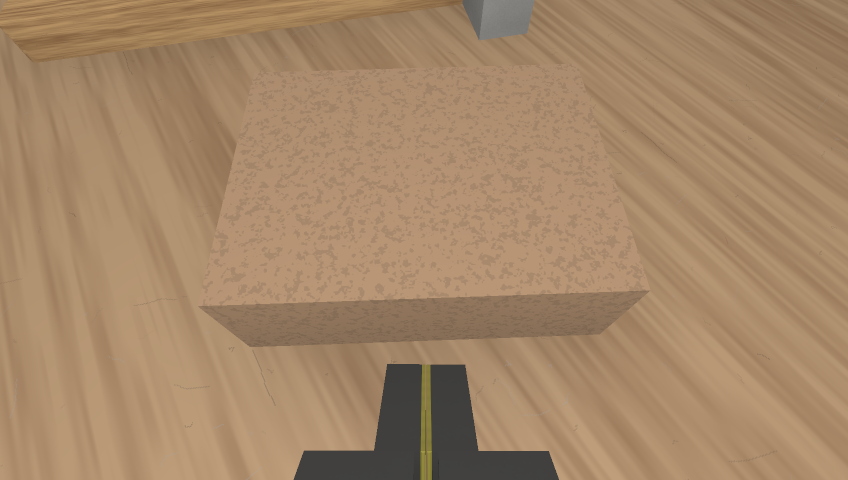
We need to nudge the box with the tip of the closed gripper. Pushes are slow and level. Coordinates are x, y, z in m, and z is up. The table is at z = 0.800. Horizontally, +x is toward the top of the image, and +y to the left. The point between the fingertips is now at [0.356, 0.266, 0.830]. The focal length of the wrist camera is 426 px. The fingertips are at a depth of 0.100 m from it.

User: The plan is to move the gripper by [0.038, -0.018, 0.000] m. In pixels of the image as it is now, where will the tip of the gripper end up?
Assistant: [491, 253]

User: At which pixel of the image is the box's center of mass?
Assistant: [420, 199]

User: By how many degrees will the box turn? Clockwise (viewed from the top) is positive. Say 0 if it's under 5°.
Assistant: -13

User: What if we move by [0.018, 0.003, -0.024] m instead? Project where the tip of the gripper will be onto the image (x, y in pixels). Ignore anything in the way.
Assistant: [417, 350]

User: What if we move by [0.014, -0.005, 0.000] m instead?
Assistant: [444, 339]
